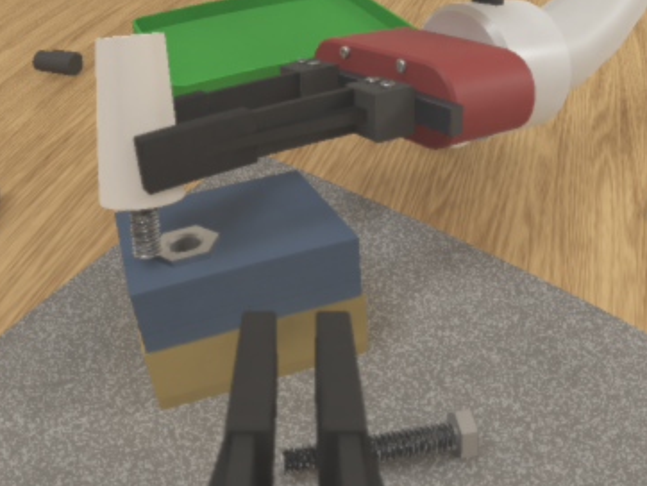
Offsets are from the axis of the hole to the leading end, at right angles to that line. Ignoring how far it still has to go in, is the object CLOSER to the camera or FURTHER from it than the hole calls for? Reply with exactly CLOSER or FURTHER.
CLOSER
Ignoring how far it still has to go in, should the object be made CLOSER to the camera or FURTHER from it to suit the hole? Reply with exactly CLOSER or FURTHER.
FURTHER
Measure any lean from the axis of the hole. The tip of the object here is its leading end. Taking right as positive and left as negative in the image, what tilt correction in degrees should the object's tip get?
7°
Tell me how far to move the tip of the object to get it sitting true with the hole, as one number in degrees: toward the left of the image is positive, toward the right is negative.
-7°
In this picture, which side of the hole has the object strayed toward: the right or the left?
It has strayed toward the left.
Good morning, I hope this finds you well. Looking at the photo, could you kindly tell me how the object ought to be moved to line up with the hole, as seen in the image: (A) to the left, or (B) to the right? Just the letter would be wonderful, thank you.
B
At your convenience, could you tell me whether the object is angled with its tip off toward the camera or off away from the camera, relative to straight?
Toward
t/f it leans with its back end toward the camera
false
